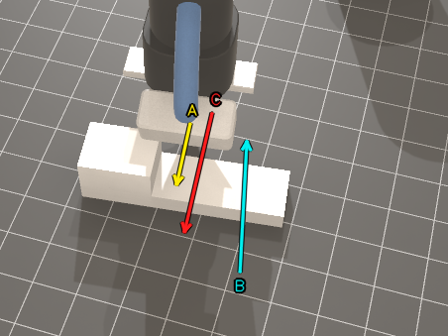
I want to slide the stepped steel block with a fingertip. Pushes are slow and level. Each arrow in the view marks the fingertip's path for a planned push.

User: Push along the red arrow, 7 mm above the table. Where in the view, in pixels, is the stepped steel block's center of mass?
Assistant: [161, 174]

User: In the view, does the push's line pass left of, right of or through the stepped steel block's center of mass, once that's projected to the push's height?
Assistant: Right of it

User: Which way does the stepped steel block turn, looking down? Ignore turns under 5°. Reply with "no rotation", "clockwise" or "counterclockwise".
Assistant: clockwise
